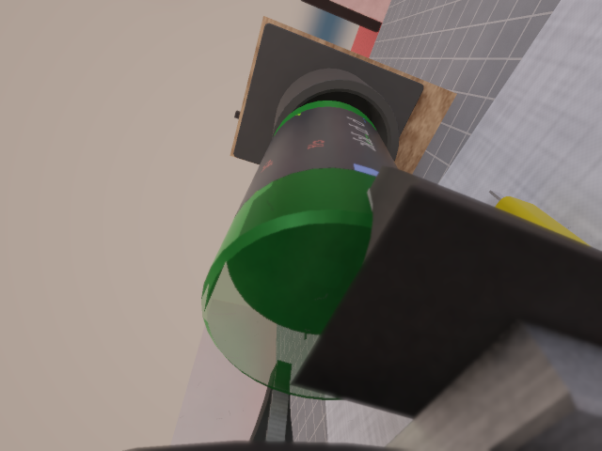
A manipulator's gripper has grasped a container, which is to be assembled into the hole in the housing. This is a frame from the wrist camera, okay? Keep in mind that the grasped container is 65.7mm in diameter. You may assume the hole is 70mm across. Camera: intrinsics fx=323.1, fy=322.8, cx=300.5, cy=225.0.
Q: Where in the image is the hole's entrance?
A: [335, 148]
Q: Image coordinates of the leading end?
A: [325, 158]
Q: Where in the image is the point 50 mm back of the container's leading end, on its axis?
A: [326, 193]
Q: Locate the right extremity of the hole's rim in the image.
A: [387, 130]
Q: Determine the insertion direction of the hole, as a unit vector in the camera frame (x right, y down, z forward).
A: [-0.03, -0.53, 0.85]
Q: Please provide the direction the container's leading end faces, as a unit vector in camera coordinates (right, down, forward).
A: [0.06, -0.51, 0.86]
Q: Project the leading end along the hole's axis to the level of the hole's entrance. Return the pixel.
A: [322, 145]
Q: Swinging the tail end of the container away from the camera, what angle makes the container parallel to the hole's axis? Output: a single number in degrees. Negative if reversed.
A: 2.6
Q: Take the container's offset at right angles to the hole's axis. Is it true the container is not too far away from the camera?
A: Yes
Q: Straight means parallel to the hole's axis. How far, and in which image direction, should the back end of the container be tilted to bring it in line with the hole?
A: 4.3° to the right
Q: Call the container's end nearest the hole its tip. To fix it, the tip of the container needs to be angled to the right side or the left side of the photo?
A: It needs to be angled to the left side.
